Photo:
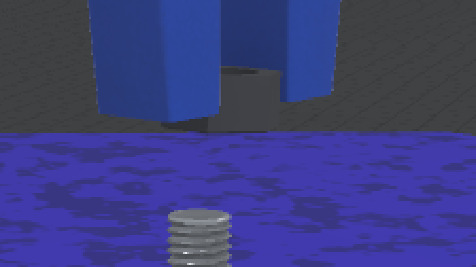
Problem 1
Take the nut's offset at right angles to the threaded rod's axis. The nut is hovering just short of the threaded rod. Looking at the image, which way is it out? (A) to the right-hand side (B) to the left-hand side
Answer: A

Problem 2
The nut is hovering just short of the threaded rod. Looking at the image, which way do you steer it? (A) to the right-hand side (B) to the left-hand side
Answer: B
